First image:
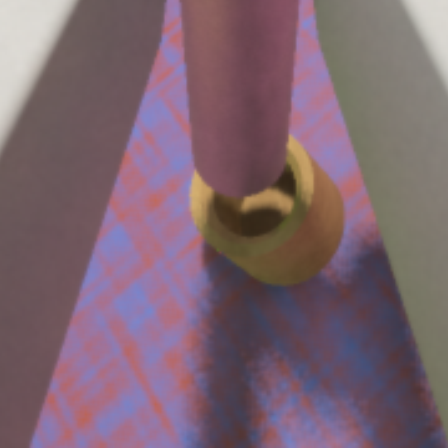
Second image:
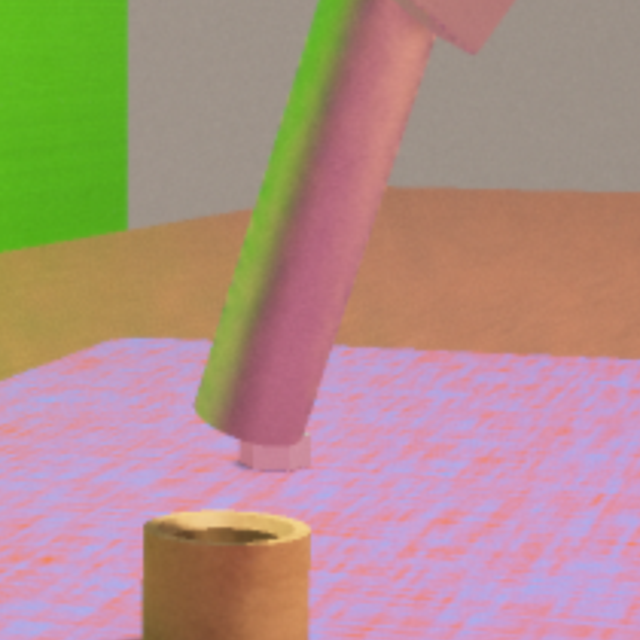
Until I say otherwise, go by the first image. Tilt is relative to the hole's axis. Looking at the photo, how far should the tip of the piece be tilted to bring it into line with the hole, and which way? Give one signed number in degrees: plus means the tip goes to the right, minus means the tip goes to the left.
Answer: 21°
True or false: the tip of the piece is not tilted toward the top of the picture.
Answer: True
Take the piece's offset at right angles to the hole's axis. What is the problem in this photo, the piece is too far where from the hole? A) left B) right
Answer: B
